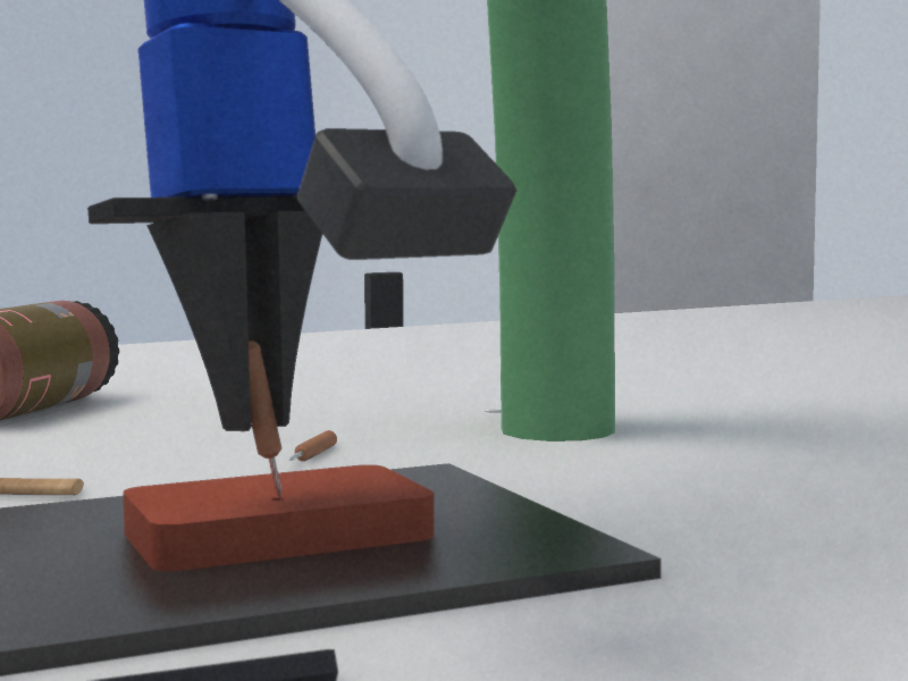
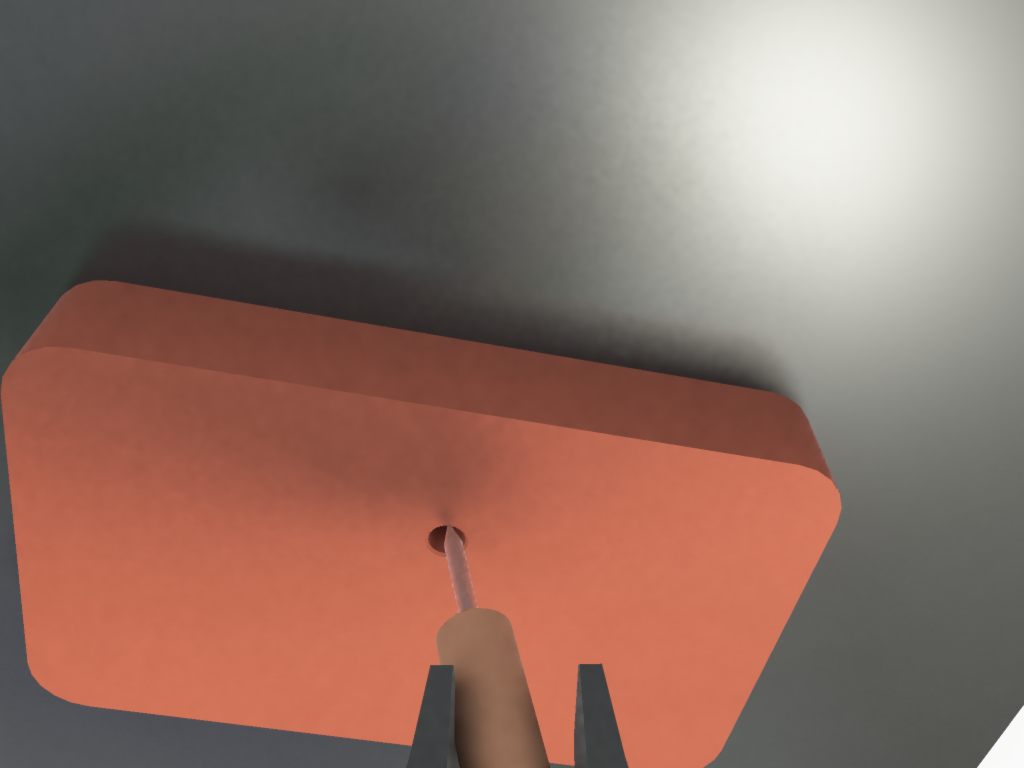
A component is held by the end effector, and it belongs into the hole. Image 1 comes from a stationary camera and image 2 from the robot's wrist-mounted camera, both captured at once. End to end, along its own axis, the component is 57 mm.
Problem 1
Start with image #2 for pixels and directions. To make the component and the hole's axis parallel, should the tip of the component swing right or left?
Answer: Right
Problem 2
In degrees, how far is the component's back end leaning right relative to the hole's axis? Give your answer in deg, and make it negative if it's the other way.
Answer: 11.6
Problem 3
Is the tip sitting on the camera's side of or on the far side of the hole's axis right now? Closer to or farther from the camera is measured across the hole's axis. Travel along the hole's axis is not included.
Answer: Camera's side
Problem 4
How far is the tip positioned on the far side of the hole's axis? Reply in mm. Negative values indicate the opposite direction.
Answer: -2.9
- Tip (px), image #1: [280, 499]
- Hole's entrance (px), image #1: [277, 498]
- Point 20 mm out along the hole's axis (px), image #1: [276, 442]
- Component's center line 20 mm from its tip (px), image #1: [268, 445]
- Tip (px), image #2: [448, 525]
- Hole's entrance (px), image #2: [446, 541]
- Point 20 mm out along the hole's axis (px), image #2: [437, 667]
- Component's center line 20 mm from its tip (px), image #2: [477, 650]
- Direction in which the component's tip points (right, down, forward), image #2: [-0.20, -0.56, 0.80]
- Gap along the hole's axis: 0.2 mm
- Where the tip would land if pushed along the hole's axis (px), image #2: [448, 524]
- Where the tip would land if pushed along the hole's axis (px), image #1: [280, 500]
